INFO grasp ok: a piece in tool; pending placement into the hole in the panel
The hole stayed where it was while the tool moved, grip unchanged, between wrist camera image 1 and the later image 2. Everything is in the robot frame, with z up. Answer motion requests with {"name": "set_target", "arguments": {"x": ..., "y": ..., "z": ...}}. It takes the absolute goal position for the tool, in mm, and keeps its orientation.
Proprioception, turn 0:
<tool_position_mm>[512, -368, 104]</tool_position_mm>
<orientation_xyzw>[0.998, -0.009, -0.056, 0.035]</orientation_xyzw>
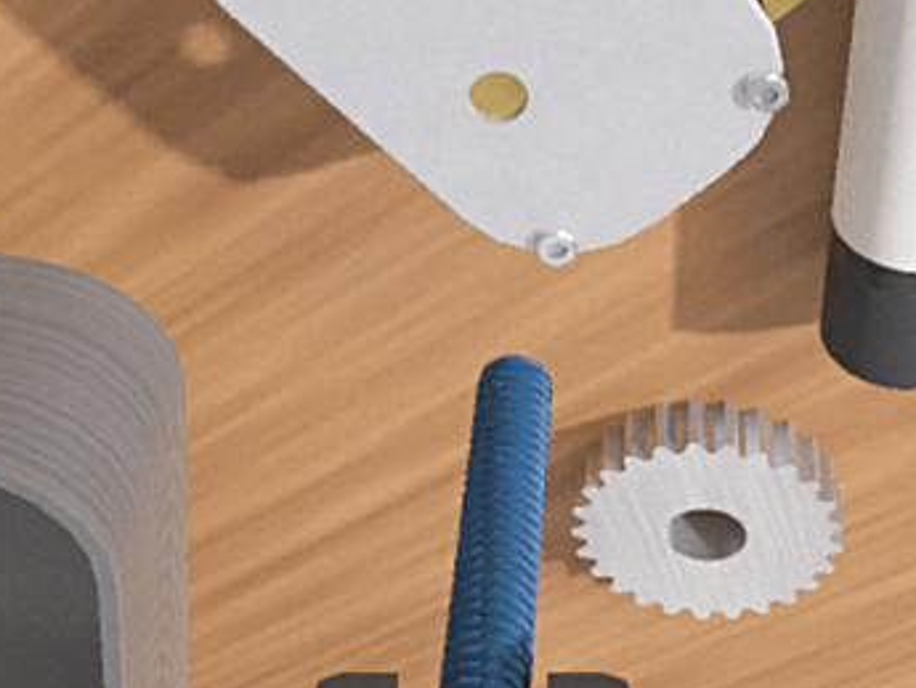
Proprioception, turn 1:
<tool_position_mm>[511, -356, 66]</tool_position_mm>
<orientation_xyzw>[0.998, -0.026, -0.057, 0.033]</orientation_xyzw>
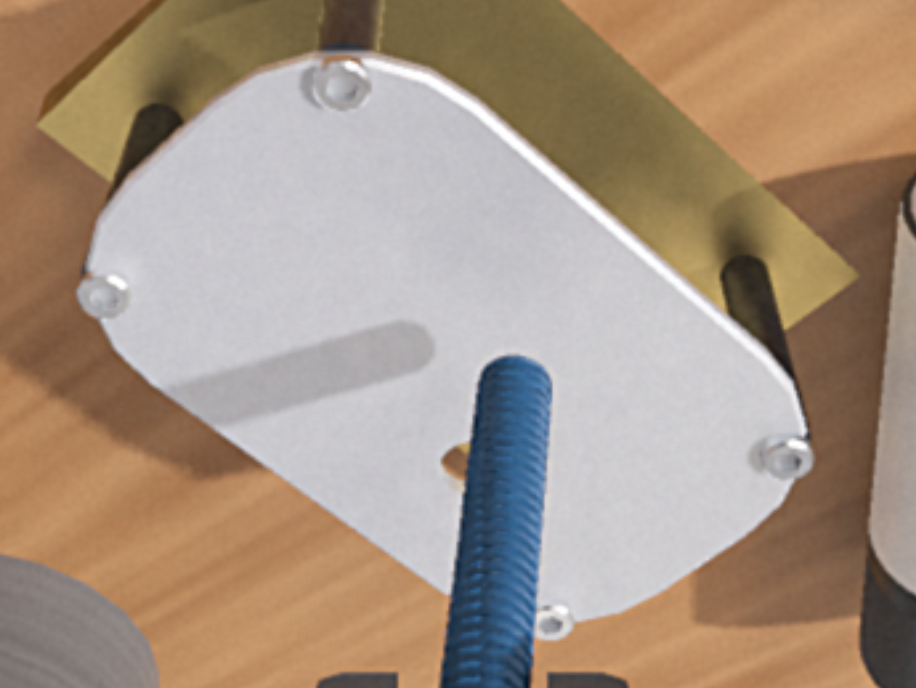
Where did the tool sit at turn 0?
[512, -368, 104]
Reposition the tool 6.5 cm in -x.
{"name": "set_target", "arguments": {"x": 446, "y": -356, "z": 66}}
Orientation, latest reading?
[0.998, -0.026, -0.057, 0.033]
